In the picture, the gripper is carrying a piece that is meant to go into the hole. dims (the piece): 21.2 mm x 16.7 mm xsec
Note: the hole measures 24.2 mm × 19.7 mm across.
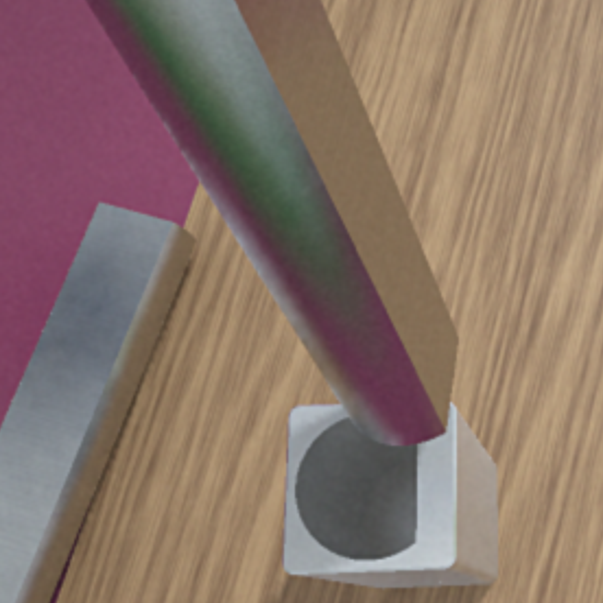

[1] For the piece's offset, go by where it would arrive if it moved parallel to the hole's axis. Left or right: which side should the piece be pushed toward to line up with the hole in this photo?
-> left
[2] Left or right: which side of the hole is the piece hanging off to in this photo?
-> right
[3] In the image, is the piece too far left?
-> No
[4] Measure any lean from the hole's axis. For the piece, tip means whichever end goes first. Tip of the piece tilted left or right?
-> Right
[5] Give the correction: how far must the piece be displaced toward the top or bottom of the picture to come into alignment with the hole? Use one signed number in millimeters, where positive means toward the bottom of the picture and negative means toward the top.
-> +13.4 mm
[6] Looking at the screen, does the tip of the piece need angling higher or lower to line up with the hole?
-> Higher
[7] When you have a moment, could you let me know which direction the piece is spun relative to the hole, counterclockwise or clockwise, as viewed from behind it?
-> Clockwise
